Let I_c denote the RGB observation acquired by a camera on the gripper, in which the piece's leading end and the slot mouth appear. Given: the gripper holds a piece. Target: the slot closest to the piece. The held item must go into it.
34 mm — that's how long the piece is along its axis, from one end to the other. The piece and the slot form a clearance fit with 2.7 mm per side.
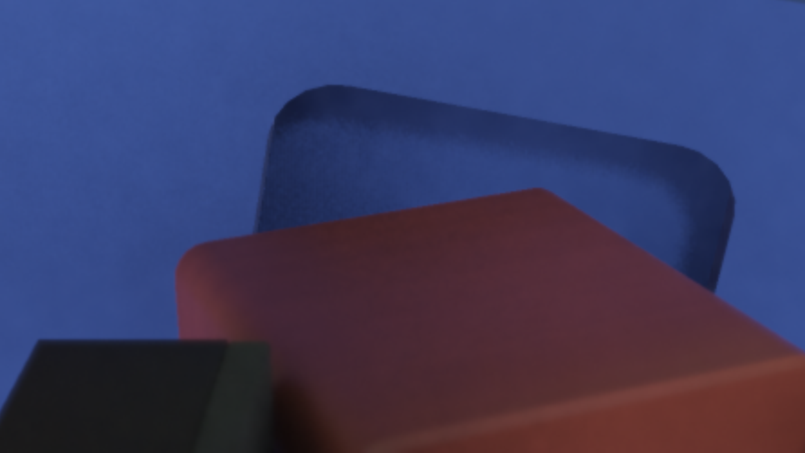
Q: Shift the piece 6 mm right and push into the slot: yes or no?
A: No. Swing the piece's tail end 22° left and 17° to the far side, pivoting on its leading end. Twist it 11° clockwise, as seen from its tail end. Then make that move, and push it straight in.
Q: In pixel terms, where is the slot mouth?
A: (480, 283)
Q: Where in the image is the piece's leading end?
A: (380, 366)
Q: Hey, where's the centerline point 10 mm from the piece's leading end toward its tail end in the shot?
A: (436, 421)
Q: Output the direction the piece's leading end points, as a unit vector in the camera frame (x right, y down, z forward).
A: [-0.39, -0.14, 0.91]
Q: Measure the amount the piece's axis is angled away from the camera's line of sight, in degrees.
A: 27°
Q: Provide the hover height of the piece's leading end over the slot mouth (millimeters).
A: 9 mm
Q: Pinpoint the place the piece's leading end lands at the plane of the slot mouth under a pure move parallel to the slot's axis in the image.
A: (394, 289)
